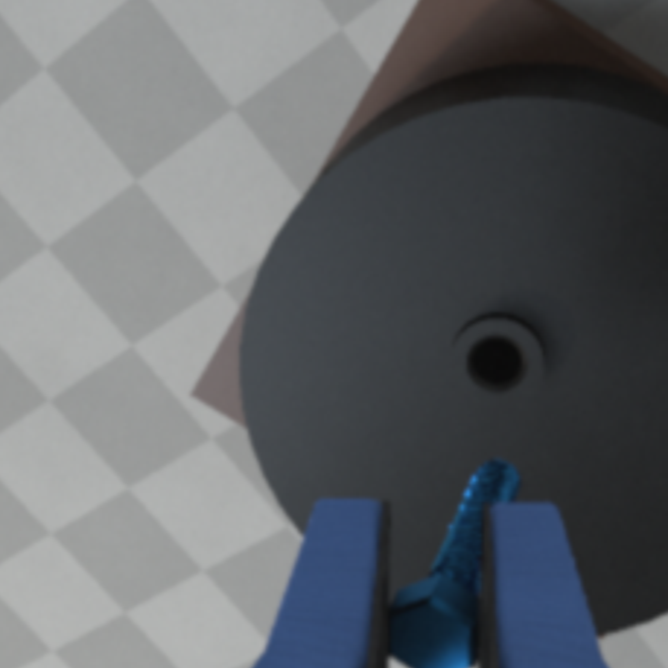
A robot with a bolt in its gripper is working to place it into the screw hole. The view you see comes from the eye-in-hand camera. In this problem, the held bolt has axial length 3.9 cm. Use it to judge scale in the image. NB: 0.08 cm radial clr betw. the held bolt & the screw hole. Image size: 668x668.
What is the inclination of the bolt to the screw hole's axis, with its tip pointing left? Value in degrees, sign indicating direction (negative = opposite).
-6
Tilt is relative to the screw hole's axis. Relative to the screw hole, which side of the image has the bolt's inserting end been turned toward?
Right
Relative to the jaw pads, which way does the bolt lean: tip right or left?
Right
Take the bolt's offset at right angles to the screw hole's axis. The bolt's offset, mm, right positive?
3 mm
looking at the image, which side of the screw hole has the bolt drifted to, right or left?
right
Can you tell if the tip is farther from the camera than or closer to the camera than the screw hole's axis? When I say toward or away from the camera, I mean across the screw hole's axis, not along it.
Farther
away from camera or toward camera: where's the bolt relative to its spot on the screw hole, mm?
away from camera, 2 mm
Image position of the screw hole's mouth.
(496,363)
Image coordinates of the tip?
(498,479)
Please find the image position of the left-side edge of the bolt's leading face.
(476,474)
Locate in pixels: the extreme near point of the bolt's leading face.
(501,459)
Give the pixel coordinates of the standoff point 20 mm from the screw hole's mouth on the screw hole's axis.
(487,416)
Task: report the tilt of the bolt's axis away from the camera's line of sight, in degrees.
27°
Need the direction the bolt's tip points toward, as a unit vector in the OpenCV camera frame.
[0.24, -0.42, 0.88]
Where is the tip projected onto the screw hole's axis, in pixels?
(479,458)
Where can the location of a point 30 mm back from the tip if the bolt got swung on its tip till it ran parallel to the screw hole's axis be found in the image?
(480,599)
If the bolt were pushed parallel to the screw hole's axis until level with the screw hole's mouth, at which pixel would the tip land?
(513,382)
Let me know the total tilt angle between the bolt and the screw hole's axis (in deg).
7°
